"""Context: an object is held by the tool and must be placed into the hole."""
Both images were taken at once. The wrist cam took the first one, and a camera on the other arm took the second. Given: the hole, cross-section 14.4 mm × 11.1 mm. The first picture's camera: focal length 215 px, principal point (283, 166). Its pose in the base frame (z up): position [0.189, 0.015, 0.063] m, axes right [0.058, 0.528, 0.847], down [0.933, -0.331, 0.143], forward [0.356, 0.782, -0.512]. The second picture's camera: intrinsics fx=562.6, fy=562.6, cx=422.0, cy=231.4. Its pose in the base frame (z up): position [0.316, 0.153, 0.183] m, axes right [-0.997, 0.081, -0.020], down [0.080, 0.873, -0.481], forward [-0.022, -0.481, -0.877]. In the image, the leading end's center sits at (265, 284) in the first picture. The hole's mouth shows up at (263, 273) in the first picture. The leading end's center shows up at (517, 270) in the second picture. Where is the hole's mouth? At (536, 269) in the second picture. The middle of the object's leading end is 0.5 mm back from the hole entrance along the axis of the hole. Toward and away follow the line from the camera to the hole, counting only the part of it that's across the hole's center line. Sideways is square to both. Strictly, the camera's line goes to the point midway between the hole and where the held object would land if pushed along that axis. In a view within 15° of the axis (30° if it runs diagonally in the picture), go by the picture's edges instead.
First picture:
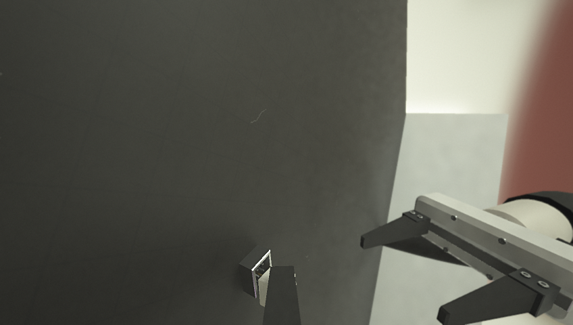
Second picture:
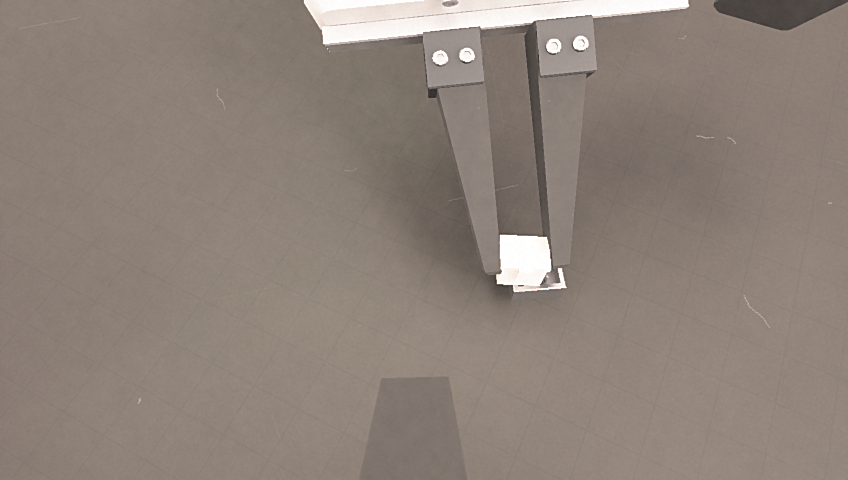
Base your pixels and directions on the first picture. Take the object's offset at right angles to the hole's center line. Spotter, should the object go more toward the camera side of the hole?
Yes

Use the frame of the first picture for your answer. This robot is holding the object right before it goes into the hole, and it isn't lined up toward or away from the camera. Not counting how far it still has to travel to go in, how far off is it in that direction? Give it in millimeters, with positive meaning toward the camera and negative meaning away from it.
-5.5 mm

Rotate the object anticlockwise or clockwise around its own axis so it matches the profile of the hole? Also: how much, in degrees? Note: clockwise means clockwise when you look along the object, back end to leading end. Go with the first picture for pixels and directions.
Anticlockwise, 6.9 deg

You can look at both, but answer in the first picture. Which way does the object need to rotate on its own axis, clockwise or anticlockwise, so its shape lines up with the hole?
Anticlockwise

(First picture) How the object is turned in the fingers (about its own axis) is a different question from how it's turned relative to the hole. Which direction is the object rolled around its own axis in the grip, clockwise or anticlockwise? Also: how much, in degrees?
Clockwise, 6.9 deg
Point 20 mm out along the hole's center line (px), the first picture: (299, 291)
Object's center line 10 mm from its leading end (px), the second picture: (522, 257)
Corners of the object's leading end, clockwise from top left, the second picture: (495, 254), (537, 256), (539, 286), (496, 284)
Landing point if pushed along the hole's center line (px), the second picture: (517, 271)
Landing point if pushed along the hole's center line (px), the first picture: (264, 284)

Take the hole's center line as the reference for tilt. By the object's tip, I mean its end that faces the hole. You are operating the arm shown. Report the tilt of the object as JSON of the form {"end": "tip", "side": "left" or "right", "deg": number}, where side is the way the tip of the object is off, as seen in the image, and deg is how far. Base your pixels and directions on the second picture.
{"end": "tip", "side": "left", "deg": 2.8}

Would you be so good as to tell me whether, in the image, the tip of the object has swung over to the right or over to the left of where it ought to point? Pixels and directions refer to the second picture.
It has swung 2.8° over to the left.
